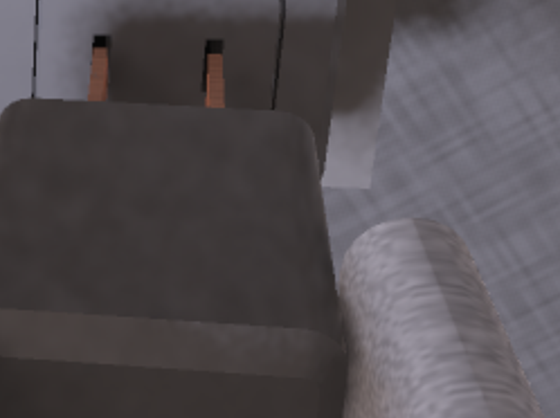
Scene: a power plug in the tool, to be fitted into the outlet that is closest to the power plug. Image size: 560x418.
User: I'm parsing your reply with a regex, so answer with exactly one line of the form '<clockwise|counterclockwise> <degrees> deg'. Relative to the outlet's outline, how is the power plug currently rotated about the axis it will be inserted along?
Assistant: counterclockwise 2.6 deg

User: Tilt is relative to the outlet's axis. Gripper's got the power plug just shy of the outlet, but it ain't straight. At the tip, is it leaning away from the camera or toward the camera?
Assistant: Toward

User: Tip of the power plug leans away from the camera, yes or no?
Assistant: No

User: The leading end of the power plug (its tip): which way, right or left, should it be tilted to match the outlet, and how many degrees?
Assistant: Left, 5.5°

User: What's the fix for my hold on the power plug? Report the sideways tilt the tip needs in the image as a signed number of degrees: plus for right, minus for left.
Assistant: -5.5°
